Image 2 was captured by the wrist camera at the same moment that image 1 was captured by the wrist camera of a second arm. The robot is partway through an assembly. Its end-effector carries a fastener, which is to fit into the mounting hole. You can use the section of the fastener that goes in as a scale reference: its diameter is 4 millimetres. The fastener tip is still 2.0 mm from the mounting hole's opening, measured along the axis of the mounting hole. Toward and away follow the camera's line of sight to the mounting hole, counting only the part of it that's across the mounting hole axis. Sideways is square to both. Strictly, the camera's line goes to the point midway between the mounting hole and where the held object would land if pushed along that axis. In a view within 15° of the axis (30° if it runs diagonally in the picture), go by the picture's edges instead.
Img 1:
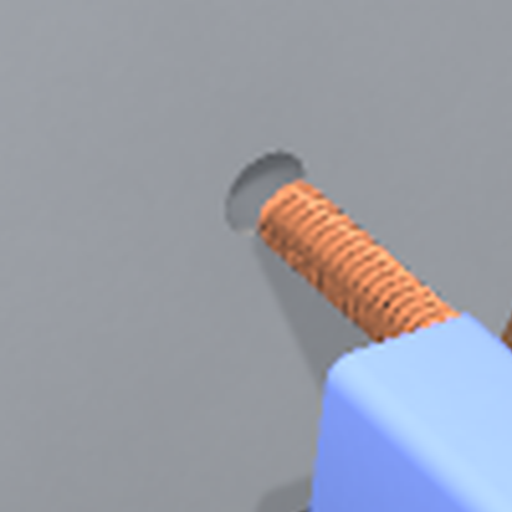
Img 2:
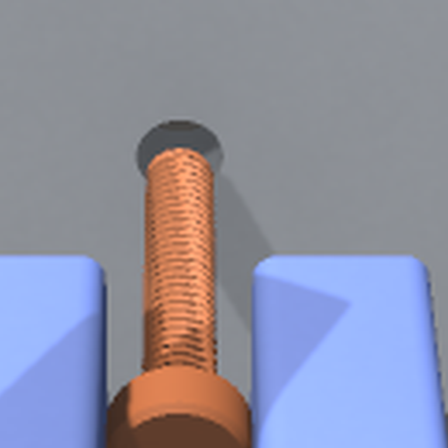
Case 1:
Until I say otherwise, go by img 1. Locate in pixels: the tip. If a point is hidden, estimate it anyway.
(287, 212)
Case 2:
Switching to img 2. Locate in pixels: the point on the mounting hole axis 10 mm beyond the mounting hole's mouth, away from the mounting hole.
(179, 254)
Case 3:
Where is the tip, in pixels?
(179, 175)
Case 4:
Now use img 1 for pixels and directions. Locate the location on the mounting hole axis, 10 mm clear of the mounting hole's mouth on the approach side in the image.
(376, 293)
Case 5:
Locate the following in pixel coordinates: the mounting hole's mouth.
(265, 193)
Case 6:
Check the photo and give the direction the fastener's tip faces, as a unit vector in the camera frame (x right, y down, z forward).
[-0.51, -0.46, 0.72]
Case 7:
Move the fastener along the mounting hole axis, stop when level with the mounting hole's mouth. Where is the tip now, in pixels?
(265, 192)
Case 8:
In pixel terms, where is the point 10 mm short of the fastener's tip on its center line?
(399, 314)
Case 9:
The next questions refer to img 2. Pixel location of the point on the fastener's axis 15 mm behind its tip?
(179, 328)
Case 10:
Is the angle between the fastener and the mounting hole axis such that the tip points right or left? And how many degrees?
0°
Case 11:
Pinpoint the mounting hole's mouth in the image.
(179, 157)
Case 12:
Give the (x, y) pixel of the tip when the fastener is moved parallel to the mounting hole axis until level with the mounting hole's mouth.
(179, 156)
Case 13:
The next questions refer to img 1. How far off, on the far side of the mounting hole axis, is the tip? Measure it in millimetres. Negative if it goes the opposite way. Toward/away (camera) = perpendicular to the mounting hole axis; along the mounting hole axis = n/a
0.0
